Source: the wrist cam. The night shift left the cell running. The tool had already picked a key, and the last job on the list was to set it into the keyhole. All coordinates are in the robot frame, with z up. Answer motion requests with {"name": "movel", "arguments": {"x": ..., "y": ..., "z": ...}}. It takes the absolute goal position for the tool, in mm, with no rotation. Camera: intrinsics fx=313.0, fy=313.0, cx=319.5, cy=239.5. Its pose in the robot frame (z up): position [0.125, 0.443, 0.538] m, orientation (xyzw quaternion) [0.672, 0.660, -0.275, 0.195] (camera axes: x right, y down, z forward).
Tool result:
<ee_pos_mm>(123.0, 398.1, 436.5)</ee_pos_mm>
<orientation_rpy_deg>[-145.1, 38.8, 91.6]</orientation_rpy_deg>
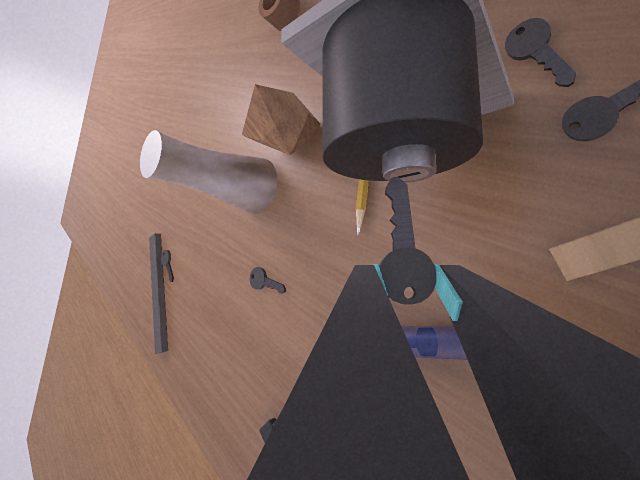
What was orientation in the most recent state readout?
[-145.1, 38.8, 91.6]
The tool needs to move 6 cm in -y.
{"name": "movel", "arguments": {"x": 123.0, "y": 338.1, "z": 436.5}}
